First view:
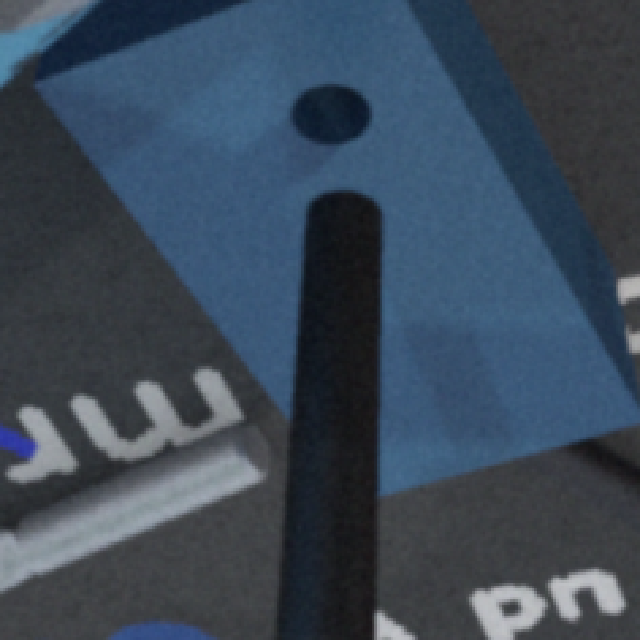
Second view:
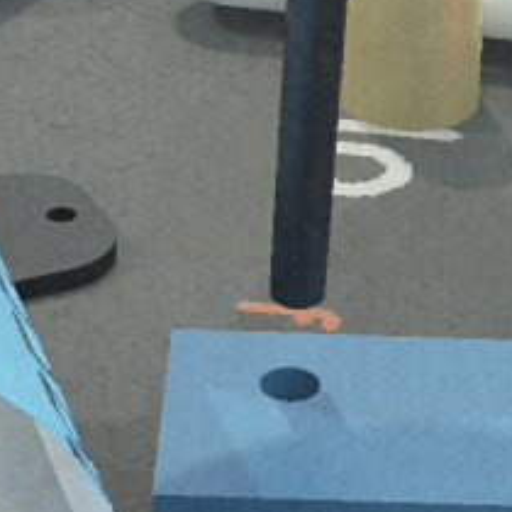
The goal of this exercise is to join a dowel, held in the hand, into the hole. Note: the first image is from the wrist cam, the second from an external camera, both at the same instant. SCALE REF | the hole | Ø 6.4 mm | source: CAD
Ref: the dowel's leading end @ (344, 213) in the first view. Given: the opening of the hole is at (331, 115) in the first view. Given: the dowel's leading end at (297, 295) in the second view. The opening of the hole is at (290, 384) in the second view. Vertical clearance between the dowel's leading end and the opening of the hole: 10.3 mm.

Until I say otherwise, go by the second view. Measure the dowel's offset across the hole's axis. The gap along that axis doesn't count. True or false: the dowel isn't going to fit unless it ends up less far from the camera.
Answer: True

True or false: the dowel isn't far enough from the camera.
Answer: False
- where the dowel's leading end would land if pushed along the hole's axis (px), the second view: (294, 380)
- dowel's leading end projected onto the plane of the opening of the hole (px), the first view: (342, 115)

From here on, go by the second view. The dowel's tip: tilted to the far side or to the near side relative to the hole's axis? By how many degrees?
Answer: far side, 4 degrees

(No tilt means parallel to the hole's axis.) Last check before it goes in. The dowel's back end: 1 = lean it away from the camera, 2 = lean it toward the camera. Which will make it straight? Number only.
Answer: 1
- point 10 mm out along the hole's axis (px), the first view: (331, 209)
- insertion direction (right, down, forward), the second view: [-0.05, 0.83, 0.56]
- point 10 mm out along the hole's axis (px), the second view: (292, 302)
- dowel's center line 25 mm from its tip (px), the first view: (329, 545)
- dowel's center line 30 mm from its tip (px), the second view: (314, 32)
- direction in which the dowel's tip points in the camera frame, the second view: [-0.08, 0.79, 0.61]

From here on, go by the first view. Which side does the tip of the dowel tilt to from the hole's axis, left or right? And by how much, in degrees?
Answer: right, 3 degrees

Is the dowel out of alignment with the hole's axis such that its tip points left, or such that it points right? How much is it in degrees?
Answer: right, 3 degrees
